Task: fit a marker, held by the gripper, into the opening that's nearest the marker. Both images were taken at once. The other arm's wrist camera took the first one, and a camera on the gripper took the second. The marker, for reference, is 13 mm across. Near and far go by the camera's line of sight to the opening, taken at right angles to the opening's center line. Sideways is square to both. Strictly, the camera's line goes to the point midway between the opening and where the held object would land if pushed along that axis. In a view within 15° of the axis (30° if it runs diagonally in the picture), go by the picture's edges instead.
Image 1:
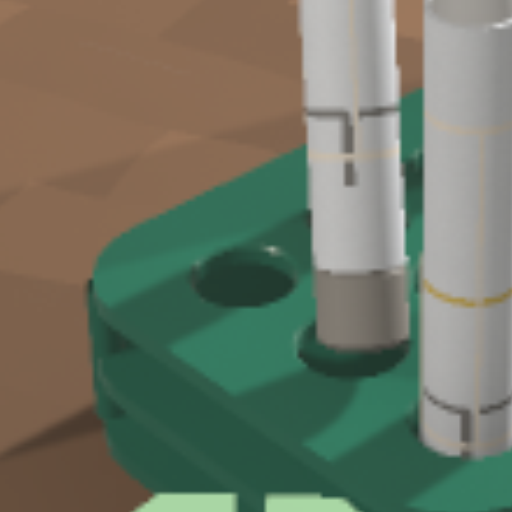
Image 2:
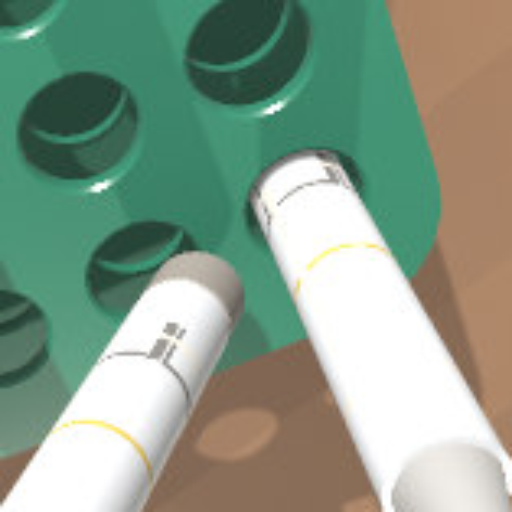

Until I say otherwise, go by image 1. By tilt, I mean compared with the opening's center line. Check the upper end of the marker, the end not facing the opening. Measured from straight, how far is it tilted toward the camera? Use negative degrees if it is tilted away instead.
-23.1°
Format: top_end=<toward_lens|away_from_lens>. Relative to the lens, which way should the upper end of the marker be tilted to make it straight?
top_end=toward_lens
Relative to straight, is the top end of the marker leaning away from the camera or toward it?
It leans 23.1 degrees away from the camera.
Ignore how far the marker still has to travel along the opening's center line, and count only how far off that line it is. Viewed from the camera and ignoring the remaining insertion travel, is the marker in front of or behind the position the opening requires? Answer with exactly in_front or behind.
in_front
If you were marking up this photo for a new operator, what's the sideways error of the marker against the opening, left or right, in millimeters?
Right, 2 mm
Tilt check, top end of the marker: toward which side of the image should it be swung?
Right
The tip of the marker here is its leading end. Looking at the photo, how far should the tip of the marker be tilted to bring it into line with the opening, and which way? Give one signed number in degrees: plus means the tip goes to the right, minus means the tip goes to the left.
-2.1°
